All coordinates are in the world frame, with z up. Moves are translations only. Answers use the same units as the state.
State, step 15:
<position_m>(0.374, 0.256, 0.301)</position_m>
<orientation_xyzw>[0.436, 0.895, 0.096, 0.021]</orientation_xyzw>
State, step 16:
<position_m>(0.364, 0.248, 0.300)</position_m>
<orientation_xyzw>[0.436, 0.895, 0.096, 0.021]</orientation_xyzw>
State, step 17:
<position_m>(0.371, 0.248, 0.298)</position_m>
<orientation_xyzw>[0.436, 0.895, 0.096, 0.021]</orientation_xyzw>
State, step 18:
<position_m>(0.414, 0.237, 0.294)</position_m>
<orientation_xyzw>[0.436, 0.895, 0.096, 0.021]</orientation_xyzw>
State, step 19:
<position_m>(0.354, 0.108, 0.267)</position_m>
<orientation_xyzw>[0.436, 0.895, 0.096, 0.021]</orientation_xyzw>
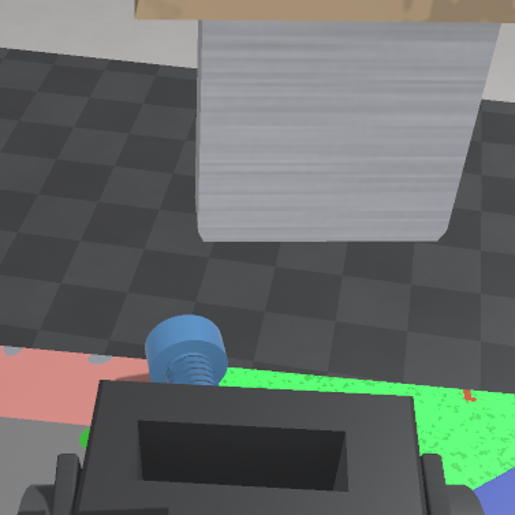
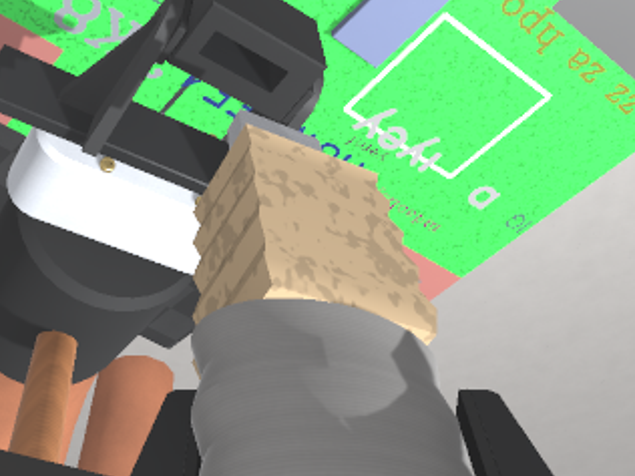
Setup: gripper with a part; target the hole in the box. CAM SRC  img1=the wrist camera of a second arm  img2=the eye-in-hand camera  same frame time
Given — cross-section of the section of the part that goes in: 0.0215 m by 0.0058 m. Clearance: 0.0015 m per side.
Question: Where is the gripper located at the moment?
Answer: (0.354, 0.108, 0.267)
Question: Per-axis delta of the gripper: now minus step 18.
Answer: (-0.060, -0.129, -0.027)
